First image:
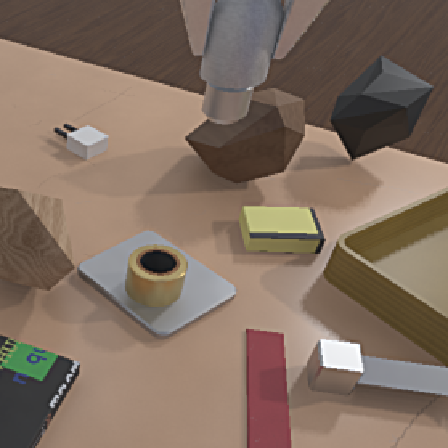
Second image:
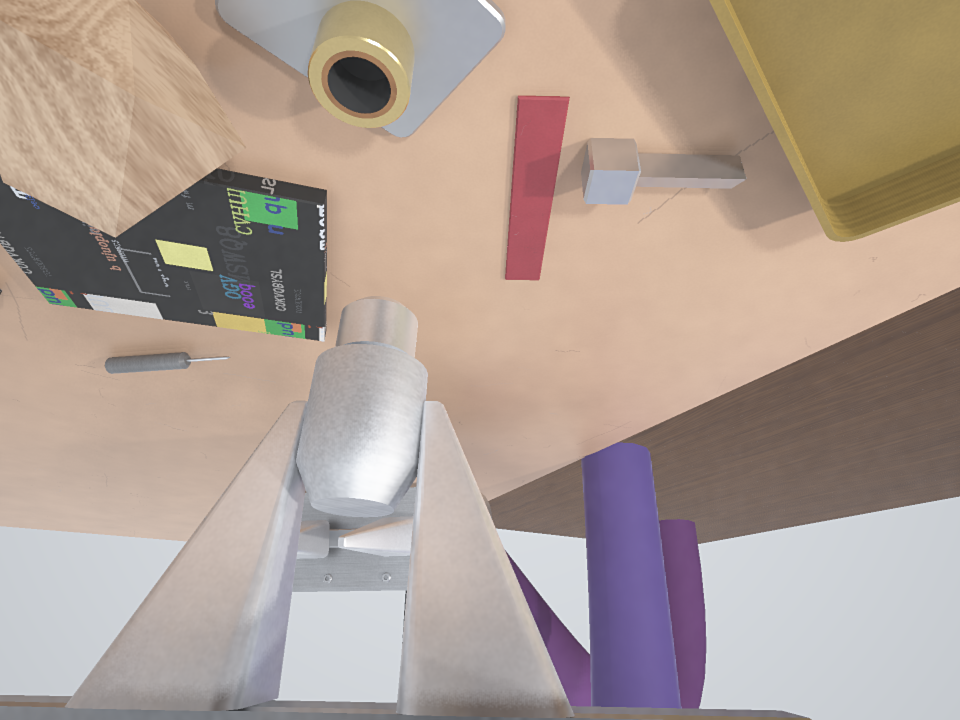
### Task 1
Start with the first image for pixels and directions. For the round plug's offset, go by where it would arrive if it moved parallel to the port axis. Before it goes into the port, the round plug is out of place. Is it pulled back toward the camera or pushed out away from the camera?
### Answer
Pulled back
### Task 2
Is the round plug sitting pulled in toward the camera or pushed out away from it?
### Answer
Pulled in toward the camera, 1.7 mm.
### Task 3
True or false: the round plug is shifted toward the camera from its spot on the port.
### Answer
True
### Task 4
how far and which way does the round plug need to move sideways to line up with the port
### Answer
12.7 mm left
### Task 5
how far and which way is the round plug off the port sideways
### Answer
12.7 mm right
